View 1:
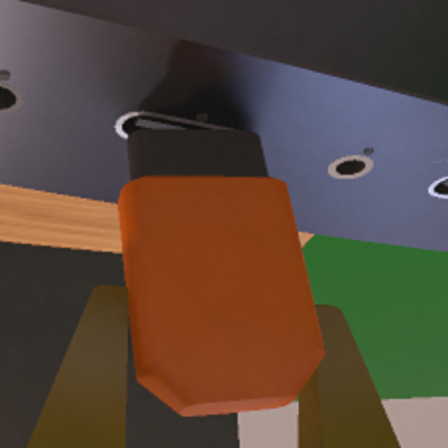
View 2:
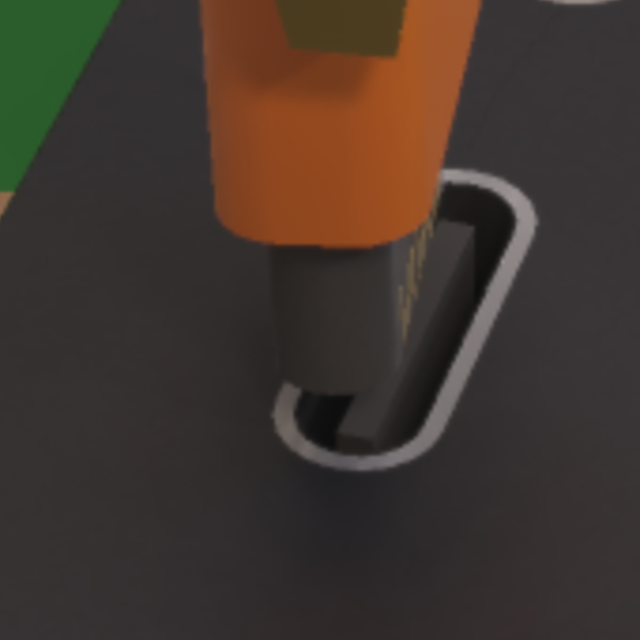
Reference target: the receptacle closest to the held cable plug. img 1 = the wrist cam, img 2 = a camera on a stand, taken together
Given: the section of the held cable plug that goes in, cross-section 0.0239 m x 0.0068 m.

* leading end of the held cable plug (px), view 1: (194, 140)
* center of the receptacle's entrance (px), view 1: (187, 135)
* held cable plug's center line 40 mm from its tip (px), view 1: (231, 362)
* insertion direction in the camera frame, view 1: [-0.06, -0.82, 0.56]
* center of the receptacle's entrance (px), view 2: (407, 316)
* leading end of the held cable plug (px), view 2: (360, 273)
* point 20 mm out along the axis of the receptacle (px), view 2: (403, 31)
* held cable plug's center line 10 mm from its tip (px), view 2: (351, 121)
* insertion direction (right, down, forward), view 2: [-0.04, 0.77, 0.63]
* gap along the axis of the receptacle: 2.5 mm
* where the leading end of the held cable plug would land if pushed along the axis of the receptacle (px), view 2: (361, 307)
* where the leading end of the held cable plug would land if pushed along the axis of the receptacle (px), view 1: (193, 128)
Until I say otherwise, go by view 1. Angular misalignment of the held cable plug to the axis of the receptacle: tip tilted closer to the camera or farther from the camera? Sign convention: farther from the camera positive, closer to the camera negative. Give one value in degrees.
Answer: +1
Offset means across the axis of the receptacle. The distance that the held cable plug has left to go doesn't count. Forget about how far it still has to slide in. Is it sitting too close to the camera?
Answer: Yes
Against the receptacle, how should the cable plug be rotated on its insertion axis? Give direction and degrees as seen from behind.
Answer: Clockwise 9°
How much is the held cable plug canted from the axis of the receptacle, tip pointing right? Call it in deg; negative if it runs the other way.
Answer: -6
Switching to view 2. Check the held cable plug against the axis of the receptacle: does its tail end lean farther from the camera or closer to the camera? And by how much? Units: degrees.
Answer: farther, 5°
